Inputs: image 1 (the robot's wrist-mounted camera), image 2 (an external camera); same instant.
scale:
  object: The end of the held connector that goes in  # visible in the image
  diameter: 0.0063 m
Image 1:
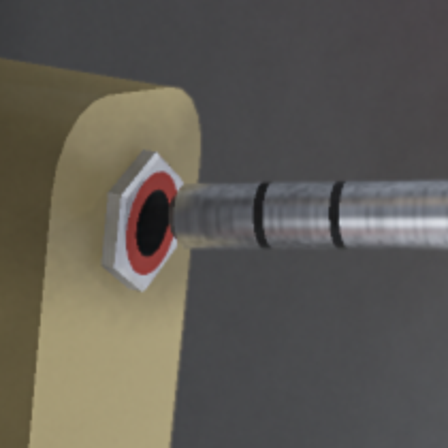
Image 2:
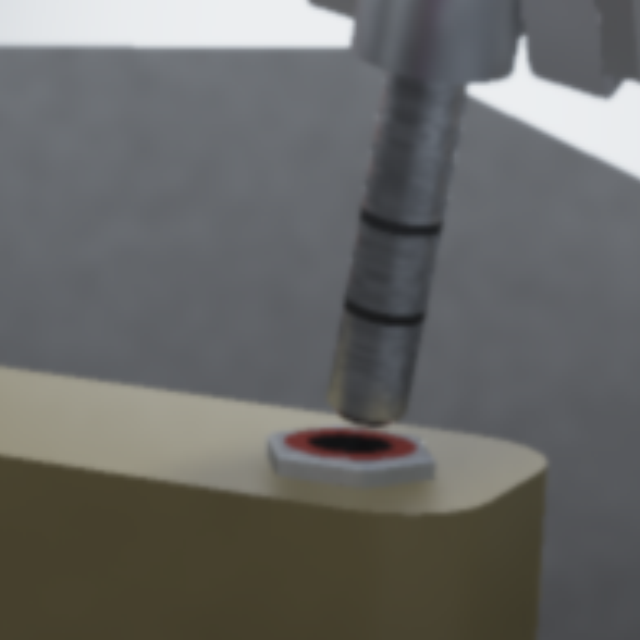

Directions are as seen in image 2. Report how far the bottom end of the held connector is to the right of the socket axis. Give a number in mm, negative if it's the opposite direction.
1.0

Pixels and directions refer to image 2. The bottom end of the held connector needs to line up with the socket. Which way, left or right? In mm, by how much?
1.0 mm left

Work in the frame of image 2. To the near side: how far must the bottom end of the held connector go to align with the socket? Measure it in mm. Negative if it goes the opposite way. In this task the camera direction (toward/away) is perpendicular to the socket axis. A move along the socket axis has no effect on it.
-0.6

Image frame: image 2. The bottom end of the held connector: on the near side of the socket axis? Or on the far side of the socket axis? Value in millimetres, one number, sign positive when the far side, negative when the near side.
-0.6
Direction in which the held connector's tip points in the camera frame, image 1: [-0.96, 0.02, 0.27]
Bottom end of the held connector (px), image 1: x=176, y=216
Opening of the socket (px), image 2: x=350, y=444
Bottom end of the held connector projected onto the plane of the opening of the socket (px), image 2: x=363, y=446
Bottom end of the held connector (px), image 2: x=364, y=415
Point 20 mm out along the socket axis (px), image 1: x=338, y=261
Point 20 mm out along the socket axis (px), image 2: x=362, y=196

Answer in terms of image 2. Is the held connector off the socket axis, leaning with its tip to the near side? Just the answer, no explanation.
No

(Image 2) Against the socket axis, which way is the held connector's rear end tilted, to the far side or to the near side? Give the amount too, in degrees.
9° to the near side
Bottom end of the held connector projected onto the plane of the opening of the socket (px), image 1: x=154, y=211
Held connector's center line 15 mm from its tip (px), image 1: x=323, y=215

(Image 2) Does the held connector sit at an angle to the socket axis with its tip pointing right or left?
Left
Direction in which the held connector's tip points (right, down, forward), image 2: [-0.11, 0.93, 0.35]
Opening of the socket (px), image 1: x=152, y=223
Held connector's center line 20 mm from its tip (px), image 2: x=408, y=180
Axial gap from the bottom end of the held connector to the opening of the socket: 2.5 mm

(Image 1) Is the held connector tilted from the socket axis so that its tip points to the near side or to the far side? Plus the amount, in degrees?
4° to the near side
